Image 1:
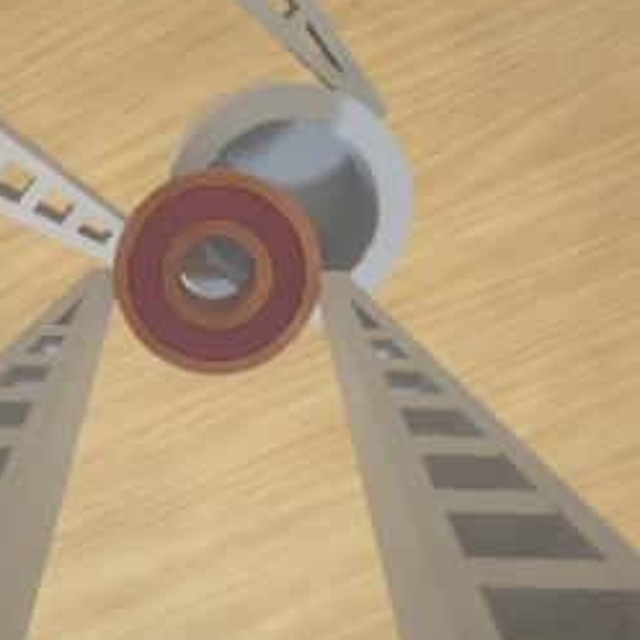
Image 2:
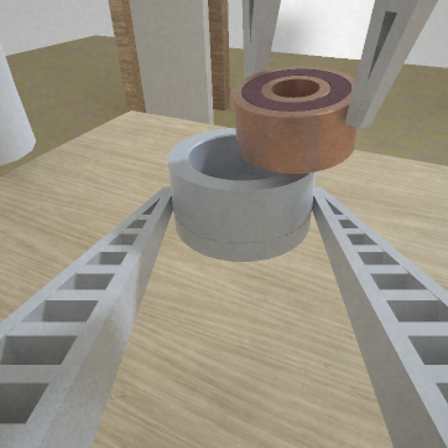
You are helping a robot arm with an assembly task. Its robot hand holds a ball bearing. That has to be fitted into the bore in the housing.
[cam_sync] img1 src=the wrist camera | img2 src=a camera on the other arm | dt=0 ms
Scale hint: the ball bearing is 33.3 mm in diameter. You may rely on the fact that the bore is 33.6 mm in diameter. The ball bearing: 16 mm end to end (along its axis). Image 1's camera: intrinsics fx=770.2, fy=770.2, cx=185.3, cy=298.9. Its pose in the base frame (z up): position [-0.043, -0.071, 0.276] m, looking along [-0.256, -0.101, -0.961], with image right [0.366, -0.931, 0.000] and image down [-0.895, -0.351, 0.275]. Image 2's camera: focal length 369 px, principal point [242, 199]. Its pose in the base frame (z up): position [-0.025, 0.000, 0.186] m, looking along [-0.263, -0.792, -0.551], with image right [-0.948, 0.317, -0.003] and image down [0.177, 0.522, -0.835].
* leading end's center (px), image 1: [214, 263]
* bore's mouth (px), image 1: [288, 212]
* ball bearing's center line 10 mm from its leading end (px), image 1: [216, 270]
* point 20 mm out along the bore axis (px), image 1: [308, 236]
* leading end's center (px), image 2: [295, 141]
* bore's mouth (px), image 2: [242, 154]
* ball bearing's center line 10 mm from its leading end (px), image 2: [295, 108]
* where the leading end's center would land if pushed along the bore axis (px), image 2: [293, 162]
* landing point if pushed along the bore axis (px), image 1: [212, 254]
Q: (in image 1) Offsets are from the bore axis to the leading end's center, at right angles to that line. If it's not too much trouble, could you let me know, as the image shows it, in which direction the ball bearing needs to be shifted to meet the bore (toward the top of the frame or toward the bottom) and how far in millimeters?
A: Toward the top of the frame, 7.9 mm
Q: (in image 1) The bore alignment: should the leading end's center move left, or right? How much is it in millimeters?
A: right, 14.1 mm
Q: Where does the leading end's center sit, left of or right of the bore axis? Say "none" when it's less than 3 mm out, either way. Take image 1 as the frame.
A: left
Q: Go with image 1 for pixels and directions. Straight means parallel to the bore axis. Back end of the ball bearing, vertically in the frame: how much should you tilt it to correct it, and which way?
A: 8°, down
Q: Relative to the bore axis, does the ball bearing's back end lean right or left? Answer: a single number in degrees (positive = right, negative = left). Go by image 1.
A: -2
